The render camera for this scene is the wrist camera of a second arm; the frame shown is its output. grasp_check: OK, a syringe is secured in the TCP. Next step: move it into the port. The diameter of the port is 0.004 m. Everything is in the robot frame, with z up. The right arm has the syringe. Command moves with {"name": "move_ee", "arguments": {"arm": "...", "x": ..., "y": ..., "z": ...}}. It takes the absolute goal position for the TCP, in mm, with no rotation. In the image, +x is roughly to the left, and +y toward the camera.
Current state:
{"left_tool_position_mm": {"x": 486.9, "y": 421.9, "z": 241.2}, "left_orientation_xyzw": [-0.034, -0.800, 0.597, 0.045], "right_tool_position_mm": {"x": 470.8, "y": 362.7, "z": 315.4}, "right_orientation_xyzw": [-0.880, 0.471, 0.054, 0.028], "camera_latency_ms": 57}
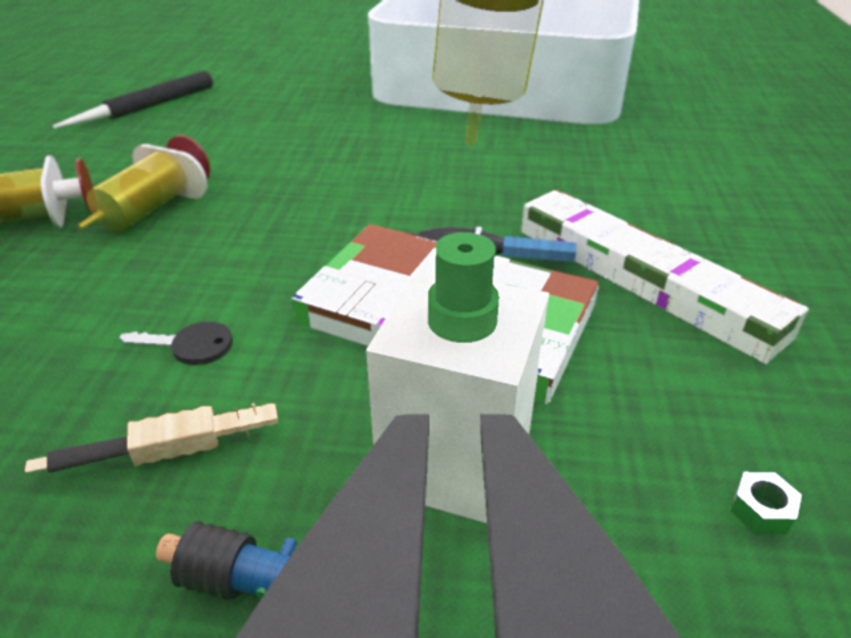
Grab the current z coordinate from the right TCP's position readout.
315.4

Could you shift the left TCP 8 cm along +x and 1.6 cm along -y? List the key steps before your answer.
Now at {"x": 486.9, "y": 421.9, "z": 241.2}
Move by {"x": 80.0, "y": -16.0, "z": 0.0}
x: 486.9 + 80.0 = 566.9
y: 421.9 - 16.0 = 405.9
z: 241.2 + 0.0 = 241.2
=> {"name": "move_ee", "arguments": {"arm": "left", "x": 566.9, "y": 405.9, "z": 241.2}}

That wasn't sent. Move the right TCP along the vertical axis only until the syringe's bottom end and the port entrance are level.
{"name": "move_ee", "arguments": {"arm": "right", "x": 470.8, "y": 362.7, "z": 297.1}}
